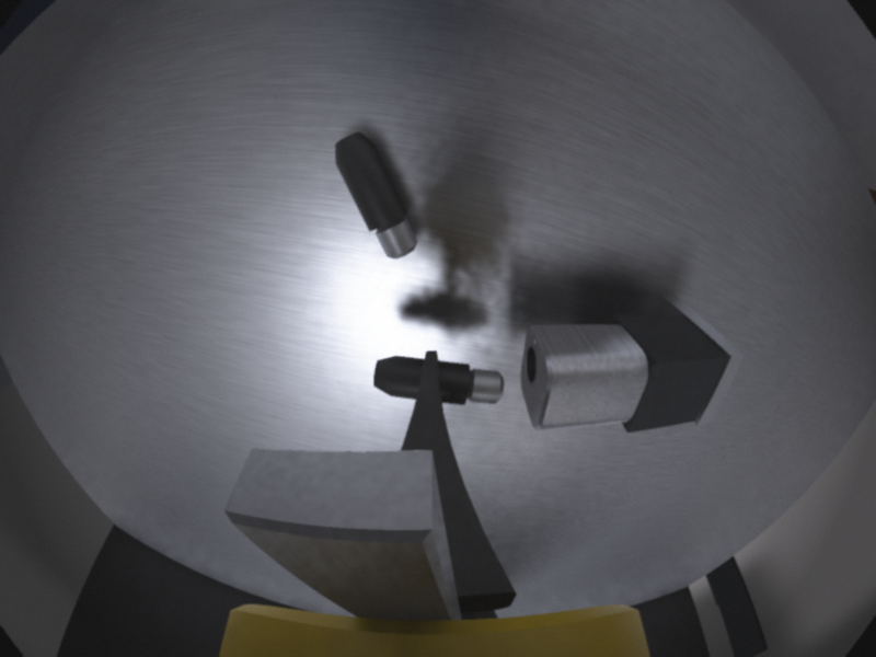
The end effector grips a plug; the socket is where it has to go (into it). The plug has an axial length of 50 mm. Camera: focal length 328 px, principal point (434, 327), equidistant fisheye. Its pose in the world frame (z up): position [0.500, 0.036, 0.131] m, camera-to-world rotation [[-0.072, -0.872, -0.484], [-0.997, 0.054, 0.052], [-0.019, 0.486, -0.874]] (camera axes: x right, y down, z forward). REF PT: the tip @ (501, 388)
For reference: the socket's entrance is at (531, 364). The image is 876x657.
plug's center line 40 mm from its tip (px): (400, 376)
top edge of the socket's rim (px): (530, 346)
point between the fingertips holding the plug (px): (434, 377)
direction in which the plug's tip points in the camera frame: [0.99, 0.12, 0.01]
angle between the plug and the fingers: 93°
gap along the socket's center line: 10.3 mm
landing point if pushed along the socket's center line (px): (526, 387)

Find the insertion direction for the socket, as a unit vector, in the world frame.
[-0.05, -1.00, 0.00]

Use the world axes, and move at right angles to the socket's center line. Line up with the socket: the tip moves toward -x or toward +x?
+x

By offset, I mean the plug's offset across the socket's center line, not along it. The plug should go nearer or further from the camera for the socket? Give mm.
Nearer, 8.6 mm.

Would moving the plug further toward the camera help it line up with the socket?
Yes

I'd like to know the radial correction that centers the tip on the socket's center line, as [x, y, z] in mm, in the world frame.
[12.2, -0.6, 1.3]

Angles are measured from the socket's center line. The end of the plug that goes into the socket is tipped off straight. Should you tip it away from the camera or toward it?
toward

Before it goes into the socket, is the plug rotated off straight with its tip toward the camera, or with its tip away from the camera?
It's rotated with its tip away from the camera.
